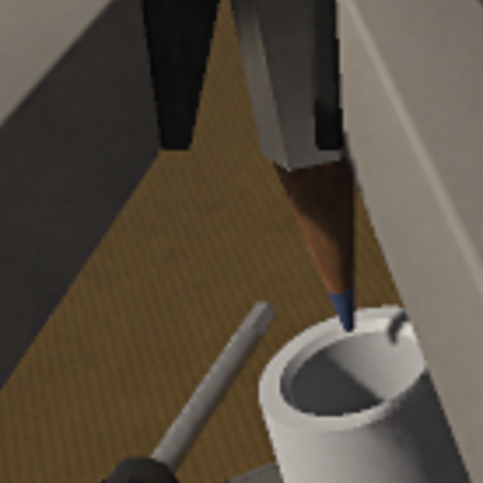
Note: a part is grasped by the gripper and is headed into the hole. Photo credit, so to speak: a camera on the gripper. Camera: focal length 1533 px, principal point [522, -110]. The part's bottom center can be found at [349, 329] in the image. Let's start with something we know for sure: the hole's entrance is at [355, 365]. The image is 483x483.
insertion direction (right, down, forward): [0.19, 0.93, 0.31]
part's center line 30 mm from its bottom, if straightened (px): [275, 59]
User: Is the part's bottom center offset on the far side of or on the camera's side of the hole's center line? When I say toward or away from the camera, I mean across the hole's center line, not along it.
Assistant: far side
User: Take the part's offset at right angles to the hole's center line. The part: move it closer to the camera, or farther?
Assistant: Closer
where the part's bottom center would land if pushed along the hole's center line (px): [354, 347]
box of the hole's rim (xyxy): [288, 324, 421, 410]
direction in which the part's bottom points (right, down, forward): [0.13, 0.94, 0.31]
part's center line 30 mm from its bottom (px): [295, 56]
